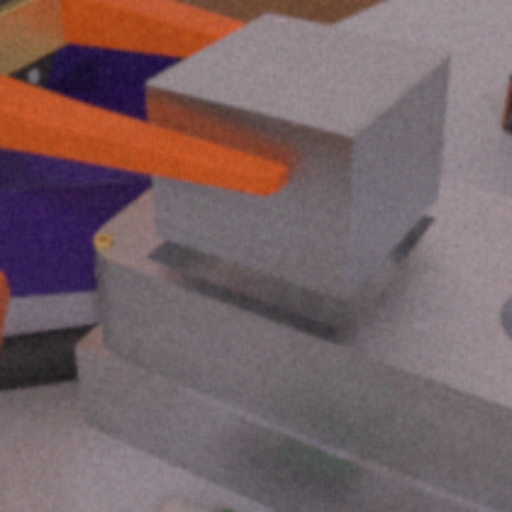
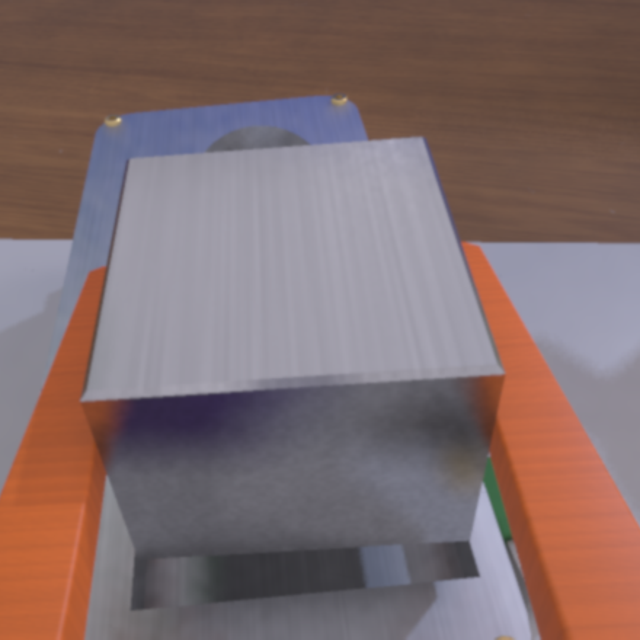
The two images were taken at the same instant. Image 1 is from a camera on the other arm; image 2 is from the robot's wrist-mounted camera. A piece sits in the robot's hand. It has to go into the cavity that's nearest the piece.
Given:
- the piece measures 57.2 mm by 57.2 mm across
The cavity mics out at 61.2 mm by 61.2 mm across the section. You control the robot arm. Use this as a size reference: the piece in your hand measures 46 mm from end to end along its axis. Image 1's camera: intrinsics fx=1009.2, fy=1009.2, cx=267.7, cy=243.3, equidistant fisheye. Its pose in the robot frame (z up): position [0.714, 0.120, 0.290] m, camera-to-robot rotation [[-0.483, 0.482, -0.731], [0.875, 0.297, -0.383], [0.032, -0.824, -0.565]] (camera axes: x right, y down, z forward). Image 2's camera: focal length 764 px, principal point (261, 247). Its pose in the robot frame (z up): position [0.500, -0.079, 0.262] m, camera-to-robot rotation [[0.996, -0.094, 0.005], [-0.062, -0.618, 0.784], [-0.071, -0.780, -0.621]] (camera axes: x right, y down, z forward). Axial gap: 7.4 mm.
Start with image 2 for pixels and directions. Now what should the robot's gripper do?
Swing the piece's top 3 degrees away from the camera, pivoting on its bottom. Twist it 2 degrees counterclockwise, as seen from its top. Shift the piece 2 mm towards the camera. Then guide it straight in.
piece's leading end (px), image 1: (302, 219)
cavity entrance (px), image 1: (296, 237)
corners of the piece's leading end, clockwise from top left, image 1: (161, 238), (268, 155), (433, 202), (344, 301)
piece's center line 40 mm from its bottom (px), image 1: (303, 86)
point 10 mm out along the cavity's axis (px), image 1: (298, 207)
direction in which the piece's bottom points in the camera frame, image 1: [0.01, 0.84, 0.54]
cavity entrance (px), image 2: (289, 448)
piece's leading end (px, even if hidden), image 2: (294, 416)
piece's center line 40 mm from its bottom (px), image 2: (283, 271)
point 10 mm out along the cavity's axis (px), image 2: (287, 417)
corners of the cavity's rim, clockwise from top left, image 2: (149, 354), (406, 329), (480, 577), (130, 611)
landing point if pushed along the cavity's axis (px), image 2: (295, 440)
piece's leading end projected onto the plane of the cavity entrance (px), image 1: (300, 241)
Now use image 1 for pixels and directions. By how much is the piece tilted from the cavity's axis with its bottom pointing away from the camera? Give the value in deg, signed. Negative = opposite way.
-1
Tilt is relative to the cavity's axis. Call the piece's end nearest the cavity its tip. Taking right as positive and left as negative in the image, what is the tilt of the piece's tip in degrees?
2°
